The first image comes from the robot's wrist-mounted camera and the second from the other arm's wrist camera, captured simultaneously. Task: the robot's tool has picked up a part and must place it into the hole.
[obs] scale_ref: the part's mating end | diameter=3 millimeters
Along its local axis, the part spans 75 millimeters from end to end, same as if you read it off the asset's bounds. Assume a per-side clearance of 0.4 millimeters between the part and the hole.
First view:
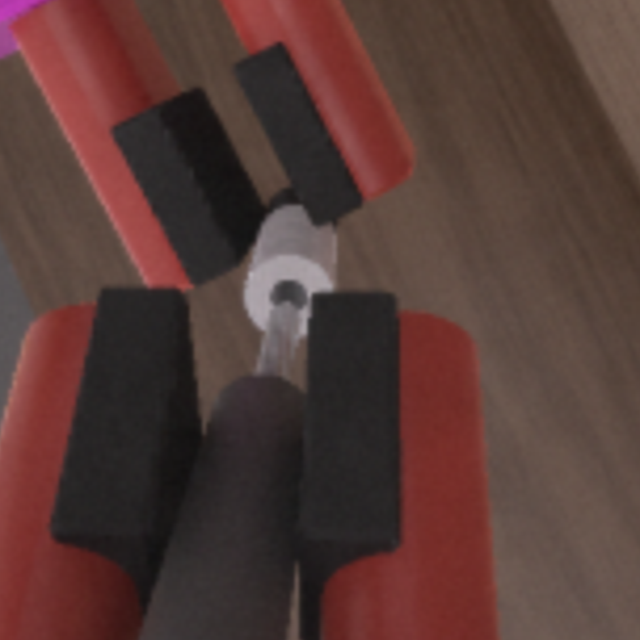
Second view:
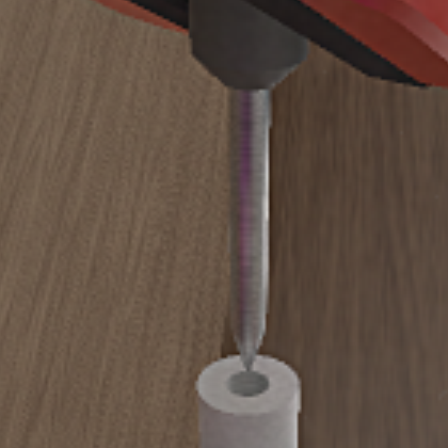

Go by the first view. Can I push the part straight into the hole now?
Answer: Yes. It's lined up and straight, so push it straight in.
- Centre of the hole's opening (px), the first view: (289, 297)
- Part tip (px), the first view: (288, 302)
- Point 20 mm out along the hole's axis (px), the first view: (276, 378)
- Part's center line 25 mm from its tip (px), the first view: (264, 411)
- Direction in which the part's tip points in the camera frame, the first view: [0.05, -0.26, 0.96]
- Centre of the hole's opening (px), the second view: (248, 383)
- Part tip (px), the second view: (248, 369)
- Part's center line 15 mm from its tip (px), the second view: (248, 209)
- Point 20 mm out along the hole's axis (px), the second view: (244, 163)
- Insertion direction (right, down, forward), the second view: [-0.03, 0.81, 0.59]
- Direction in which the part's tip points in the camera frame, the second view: [-0.04, 0.80, 0.60]
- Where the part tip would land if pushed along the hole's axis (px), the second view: (248, 383)
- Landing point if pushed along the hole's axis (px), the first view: (289, 297)
